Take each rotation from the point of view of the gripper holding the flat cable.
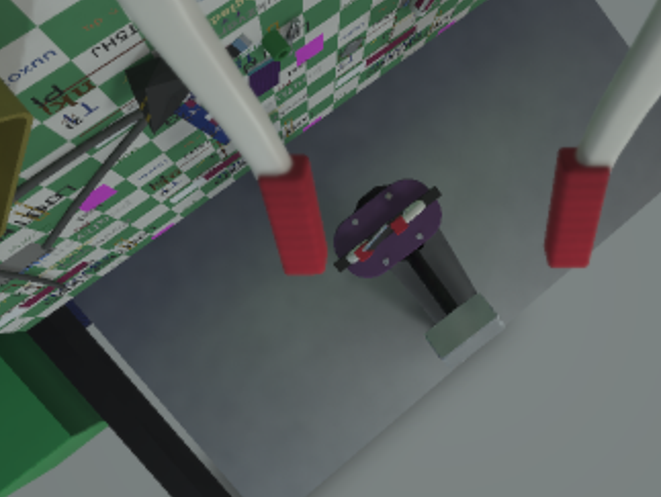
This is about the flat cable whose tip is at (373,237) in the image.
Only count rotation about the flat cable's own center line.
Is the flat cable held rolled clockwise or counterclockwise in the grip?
Clockwise
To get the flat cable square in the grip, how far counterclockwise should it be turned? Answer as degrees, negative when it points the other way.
11
